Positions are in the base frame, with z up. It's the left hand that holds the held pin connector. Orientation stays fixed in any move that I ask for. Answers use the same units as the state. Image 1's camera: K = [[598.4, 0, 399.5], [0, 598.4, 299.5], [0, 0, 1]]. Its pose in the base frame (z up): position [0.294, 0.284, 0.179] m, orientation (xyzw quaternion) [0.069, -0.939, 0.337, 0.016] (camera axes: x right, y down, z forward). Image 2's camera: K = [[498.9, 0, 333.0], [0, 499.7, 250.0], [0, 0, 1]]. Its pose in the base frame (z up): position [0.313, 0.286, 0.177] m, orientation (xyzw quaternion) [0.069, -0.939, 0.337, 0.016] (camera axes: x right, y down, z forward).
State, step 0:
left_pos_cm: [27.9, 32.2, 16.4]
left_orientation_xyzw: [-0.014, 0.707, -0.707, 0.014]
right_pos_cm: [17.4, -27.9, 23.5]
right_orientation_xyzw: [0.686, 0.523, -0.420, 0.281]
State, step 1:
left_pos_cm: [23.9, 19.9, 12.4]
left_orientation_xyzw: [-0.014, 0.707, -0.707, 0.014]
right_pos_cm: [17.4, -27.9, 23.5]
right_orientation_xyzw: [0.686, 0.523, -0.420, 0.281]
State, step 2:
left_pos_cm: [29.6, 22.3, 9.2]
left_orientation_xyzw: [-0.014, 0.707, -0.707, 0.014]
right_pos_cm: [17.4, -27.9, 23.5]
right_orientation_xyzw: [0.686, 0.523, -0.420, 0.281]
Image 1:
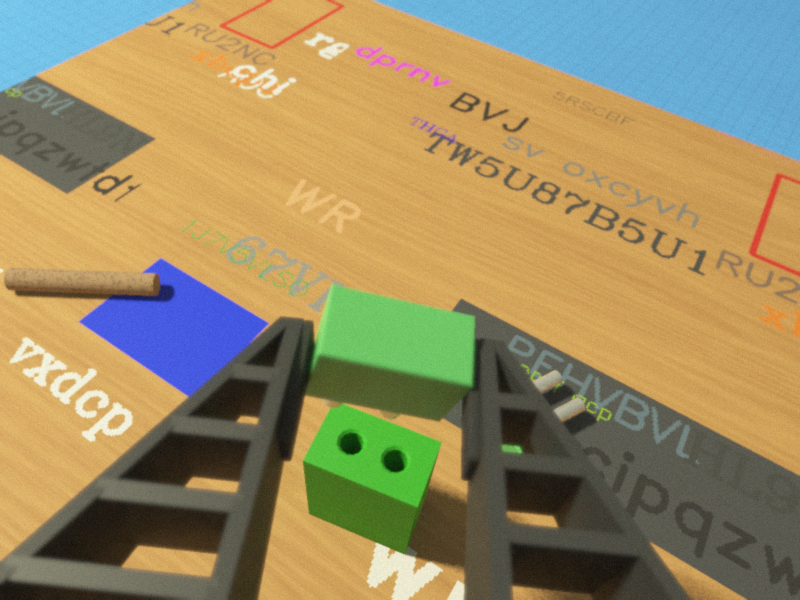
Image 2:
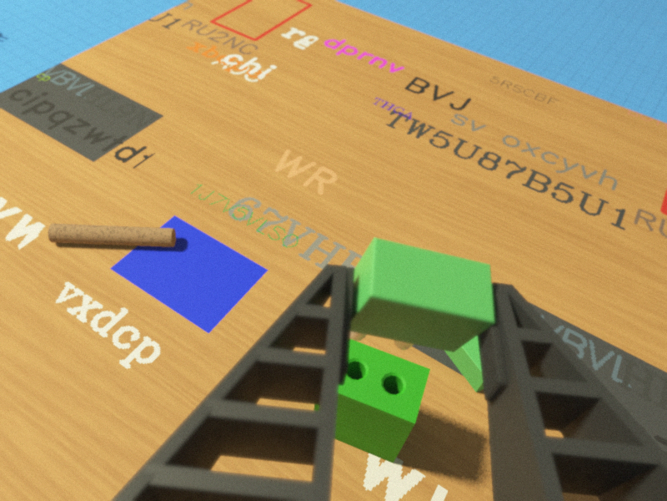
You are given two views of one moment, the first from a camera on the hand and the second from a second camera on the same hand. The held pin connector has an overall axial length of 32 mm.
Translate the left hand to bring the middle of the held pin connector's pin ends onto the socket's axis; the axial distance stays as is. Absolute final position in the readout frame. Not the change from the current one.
[29.3, 21.8, 9.2]
